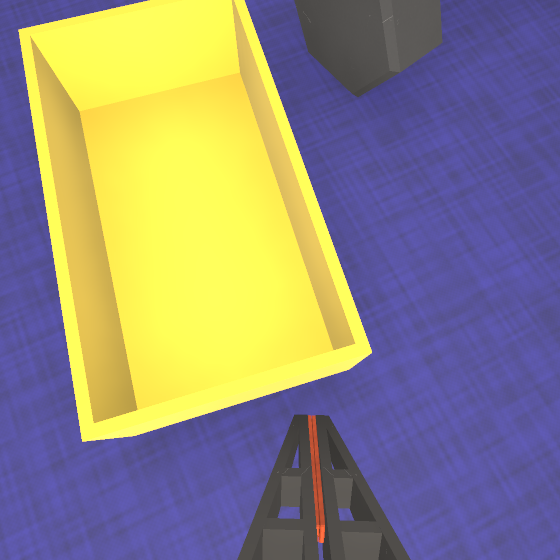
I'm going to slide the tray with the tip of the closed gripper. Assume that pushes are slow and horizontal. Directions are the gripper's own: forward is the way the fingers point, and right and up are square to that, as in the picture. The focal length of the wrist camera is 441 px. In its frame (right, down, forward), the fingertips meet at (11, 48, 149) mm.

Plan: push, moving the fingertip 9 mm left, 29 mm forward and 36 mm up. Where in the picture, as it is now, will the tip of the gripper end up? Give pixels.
(288, 290)

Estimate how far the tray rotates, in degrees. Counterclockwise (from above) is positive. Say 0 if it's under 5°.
8

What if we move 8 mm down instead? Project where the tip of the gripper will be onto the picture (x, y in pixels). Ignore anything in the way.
(310, 441)

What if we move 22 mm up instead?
(314, 365)

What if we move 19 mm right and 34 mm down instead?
(358, 499)

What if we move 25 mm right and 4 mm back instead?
(388, 432)

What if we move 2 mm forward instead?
(310, 419)
